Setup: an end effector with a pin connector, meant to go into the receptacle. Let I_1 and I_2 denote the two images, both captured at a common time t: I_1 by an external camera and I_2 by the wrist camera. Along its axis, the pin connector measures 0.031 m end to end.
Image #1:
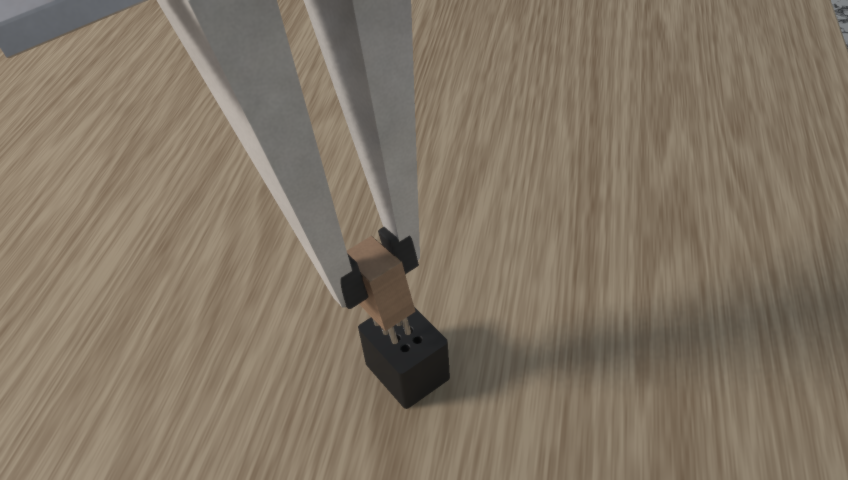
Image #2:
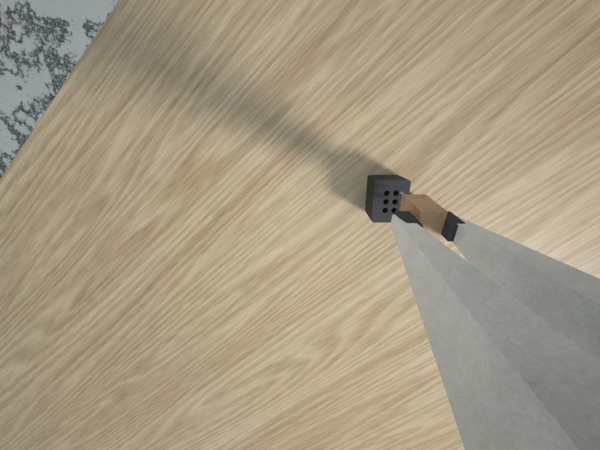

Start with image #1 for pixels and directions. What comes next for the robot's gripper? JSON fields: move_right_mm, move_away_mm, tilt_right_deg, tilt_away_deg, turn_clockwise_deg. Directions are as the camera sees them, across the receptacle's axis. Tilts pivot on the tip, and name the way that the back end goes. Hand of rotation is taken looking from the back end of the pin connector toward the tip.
{"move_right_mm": 2.8, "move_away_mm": 3.9, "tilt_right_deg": 6, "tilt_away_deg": -5, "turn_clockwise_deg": -1}
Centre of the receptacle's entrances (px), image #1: (402, 334)
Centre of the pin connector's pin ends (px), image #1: (392, 328)
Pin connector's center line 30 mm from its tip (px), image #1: (371, 260)
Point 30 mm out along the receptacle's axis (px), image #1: (394, 274)
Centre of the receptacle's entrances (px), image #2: (390, 201)
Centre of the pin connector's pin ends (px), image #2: (403, 202)
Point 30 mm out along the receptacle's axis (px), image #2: (408, 217)
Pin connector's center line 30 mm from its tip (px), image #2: (428, 227)
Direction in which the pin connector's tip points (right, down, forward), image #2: [0.01, -0.45, 0.90]
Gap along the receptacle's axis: 9.0 mm
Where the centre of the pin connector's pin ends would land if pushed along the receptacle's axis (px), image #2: (398, 198)
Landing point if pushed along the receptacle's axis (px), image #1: (395, 344)
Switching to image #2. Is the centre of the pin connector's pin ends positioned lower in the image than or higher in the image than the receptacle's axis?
Higher
